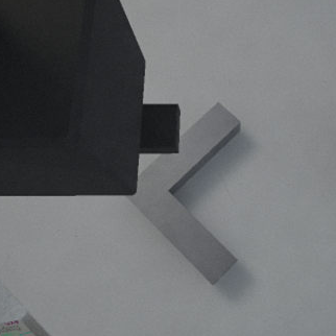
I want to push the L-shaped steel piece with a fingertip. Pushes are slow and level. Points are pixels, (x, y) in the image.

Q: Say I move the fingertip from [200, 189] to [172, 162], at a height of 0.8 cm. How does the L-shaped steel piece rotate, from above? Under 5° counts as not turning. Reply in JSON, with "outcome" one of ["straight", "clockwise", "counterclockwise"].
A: {"outcome": "counterclockwise"}
